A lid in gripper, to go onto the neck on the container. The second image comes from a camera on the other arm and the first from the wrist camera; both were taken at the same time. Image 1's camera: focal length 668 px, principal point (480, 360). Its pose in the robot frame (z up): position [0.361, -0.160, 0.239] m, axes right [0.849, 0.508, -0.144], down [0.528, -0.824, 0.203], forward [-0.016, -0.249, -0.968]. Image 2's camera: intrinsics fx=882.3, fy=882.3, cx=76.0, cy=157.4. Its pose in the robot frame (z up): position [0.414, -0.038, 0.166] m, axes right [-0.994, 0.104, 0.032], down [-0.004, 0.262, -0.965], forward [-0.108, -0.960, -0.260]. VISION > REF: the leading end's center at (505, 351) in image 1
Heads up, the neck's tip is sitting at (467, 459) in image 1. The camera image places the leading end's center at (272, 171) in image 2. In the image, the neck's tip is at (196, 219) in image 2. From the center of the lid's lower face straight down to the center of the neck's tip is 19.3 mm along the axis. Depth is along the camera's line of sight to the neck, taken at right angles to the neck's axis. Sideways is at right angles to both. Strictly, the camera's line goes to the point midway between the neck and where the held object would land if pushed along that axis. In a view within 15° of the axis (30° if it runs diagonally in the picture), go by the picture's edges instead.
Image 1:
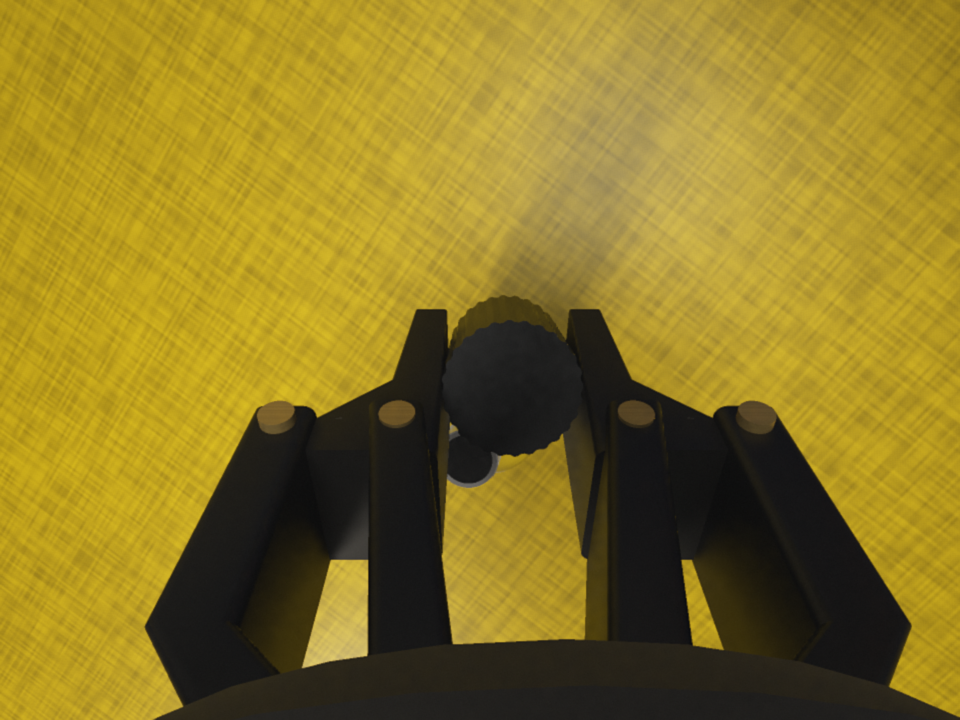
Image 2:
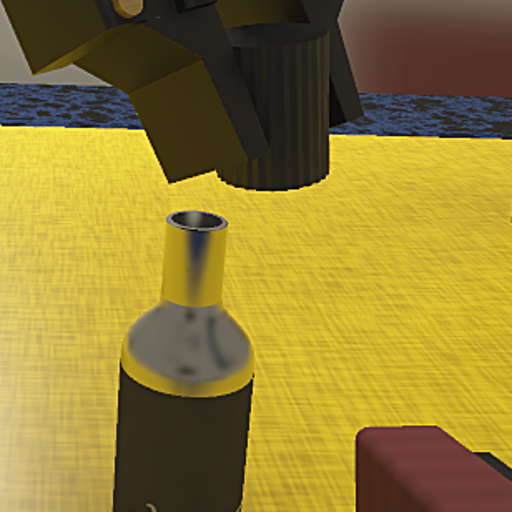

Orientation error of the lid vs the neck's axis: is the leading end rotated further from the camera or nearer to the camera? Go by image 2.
further
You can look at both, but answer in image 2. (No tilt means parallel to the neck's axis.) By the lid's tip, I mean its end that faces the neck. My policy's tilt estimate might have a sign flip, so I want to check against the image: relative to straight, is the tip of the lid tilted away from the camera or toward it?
The tip is tilted away from the camera.
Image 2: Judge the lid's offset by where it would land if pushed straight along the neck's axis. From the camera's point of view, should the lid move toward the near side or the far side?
Toward the far side.
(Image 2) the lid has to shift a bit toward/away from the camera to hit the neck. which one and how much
away, 26.2 mm
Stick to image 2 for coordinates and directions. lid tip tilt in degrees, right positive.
7
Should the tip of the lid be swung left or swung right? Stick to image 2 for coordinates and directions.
It should be swung left.
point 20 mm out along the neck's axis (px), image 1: (449, 497)
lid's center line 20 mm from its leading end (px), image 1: (510, 380)
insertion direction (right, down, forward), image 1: [0.14, -0.20, 0.97]
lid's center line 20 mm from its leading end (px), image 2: (269, 62)
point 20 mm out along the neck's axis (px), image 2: (203, 129)
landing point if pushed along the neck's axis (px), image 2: (262, 271)
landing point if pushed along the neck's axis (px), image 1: (515, 333)
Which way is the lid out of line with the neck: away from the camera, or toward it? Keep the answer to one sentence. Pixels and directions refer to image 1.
It is out of line toward the camera.
